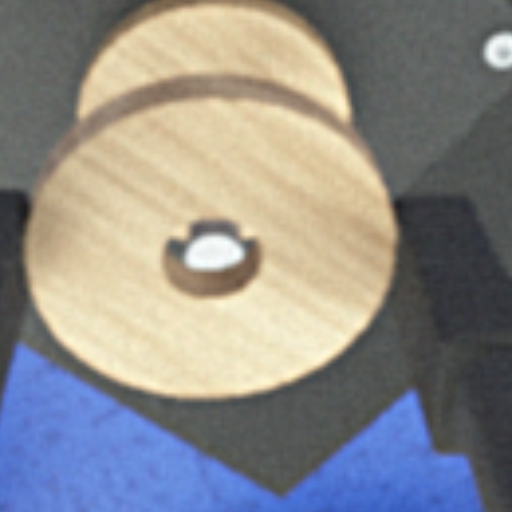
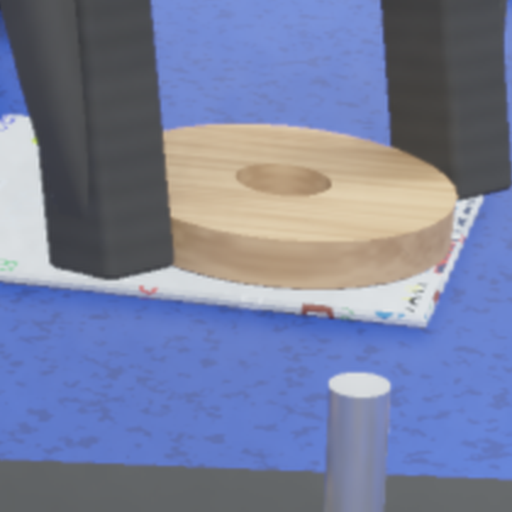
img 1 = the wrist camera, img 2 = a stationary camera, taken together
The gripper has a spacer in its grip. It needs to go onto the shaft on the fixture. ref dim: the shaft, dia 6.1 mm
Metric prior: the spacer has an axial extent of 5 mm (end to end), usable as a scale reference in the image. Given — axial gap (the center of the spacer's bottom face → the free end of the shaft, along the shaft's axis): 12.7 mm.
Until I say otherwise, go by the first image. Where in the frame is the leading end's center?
(209, 228)

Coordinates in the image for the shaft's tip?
(215, 259)

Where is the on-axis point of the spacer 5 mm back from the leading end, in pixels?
(211, 259)

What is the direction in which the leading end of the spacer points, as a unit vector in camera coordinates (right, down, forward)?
[-0.06, -0.51, 0.86]

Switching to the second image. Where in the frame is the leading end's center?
(279, 227)

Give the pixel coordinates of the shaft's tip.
(359, 384)

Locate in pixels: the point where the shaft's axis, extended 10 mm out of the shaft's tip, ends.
(364, 290)

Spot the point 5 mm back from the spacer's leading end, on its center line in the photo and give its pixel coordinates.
(283, 180)

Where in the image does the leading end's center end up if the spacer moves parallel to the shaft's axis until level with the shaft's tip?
(275, 345)

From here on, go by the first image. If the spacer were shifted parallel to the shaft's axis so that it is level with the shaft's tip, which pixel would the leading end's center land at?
(208, 160)

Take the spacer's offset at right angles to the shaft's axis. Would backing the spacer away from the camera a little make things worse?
No

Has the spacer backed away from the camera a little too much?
No

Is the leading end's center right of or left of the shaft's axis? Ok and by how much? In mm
Left, 1 mm

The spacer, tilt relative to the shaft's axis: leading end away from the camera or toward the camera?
Toward

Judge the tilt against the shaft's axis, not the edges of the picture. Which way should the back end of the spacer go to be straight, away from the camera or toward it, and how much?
Toward the camera, 2 degrees.

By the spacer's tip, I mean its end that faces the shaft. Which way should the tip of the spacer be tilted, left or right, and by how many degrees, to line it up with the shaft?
Right, 3 degrees

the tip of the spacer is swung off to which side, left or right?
left
